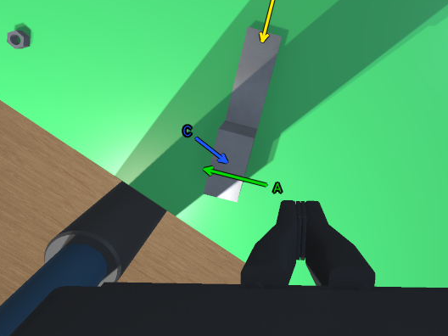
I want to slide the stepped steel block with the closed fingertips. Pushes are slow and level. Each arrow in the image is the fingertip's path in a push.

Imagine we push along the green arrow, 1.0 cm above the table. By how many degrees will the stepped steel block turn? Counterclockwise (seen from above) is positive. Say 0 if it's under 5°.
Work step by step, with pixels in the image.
The push goes from (265, 184) to (204, 169).
In the image, it goes mostly left.
The center of mass is at (237, 138).
The push's line passes below the center of mass.
Pushing left, below the center of mass, turns it clockwise.
Answer: -41
